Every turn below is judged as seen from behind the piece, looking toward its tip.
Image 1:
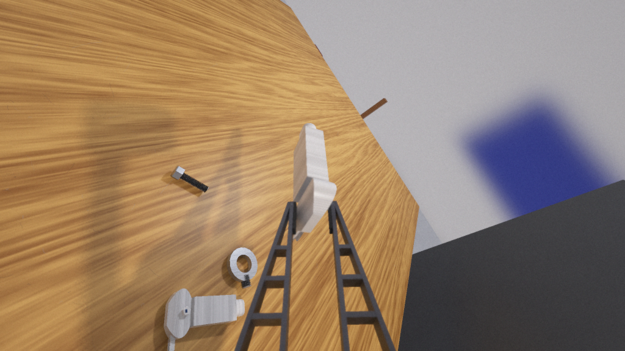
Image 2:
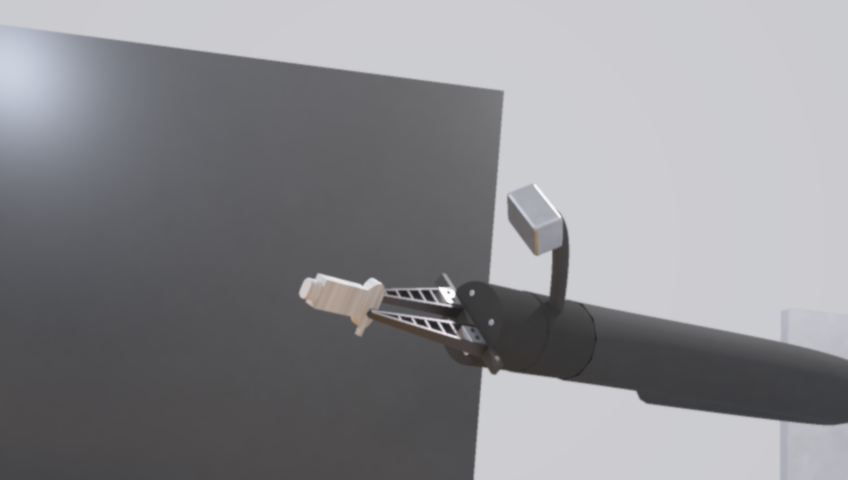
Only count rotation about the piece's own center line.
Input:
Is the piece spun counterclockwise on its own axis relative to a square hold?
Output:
No
